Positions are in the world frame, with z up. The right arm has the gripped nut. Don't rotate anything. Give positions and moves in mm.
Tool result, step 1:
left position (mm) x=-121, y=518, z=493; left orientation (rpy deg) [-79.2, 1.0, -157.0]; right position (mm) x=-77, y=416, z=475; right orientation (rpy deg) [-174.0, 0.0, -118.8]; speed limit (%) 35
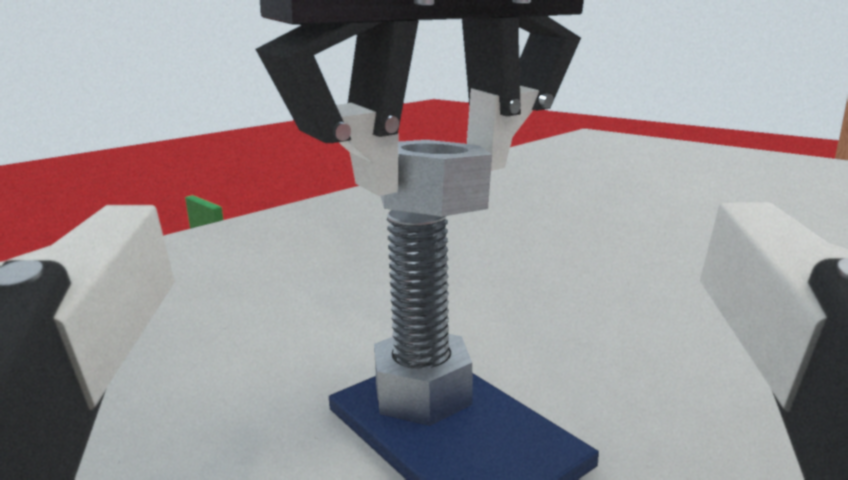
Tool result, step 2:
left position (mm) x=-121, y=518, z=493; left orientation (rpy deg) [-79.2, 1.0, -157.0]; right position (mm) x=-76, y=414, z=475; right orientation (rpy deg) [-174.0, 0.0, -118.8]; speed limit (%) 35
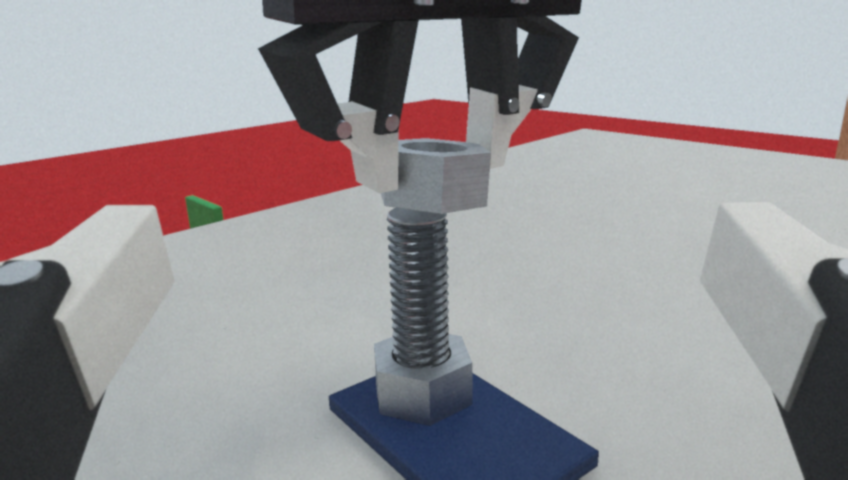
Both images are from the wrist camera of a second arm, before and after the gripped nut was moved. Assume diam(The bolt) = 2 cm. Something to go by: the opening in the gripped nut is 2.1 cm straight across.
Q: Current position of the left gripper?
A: x=-121, y=518, z=493

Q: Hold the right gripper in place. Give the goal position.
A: x=-76, y=414, z=475

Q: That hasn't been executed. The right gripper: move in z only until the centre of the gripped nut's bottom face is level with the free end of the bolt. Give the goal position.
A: x=-76, y=414, z=472
